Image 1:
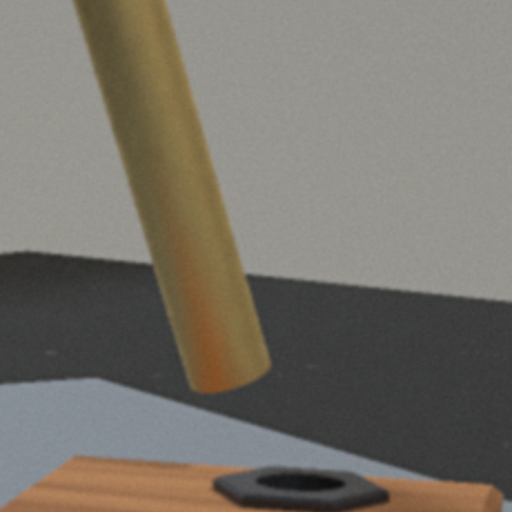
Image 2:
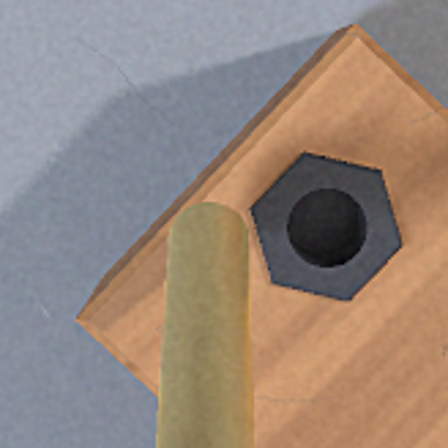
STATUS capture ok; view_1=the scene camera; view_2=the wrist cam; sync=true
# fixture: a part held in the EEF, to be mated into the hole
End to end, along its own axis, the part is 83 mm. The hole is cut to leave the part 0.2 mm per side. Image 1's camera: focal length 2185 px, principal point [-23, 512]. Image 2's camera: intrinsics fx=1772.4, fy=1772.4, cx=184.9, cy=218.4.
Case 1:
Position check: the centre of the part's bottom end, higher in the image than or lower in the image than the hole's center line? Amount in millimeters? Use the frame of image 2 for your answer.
Lower, 0.3 mm
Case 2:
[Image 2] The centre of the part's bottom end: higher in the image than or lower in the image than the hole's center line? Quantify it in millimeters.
Lower, 0.3 mm
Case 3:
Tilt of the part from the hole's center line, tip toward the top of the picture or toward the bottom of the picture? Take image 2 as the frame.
Up
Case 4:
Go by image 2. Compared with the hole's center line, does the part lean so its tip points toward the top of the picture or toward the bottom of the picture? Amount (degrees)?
Up, 21°
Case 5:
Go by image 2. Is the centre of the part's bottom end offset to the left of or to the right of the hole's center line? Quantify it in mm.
Left, 12.6 mm
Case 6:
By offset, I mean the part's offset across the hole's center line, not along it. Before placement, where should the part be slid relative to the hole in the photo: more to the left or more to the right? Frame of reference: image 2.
It should be slid more to the right.
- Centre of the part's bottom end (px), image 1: [230, 374]
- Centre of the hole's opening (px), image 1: [300, 482]
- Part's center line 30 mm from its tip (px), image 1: [145, 88]
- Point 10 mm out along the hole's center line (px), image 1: [305, 378]
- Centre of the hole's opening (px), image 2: [327, 228]
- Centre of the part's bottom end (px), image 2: [208, 238]
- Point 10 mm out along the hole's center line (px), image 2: [332, 237]
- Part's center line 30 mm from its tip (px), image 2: [206, 392]
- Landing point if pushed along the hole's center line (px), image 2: [210, 230]
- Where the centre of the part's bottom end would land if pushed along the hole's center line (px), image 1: [227, 458]
